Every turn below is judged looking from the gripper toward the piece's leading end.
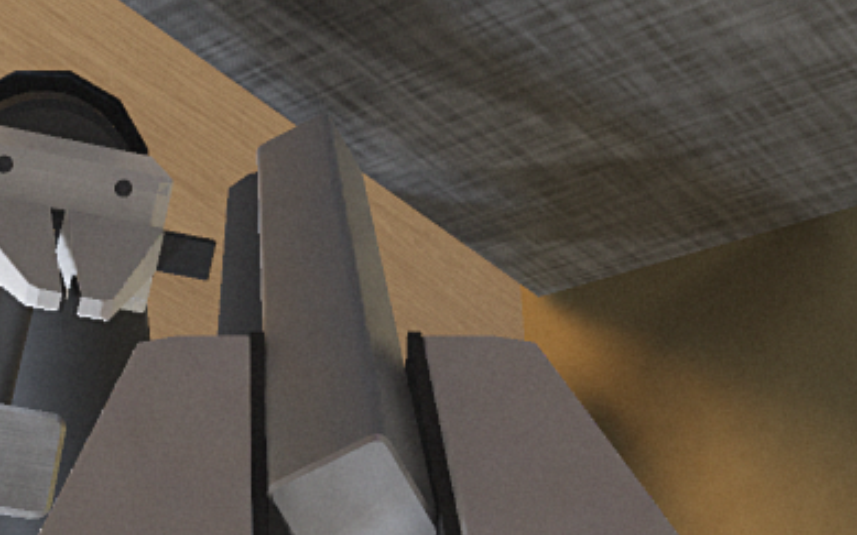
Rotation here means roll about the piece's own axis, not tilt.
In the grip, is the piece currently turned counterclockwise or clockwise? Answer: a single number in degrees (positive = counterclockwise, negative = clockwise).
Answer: 29
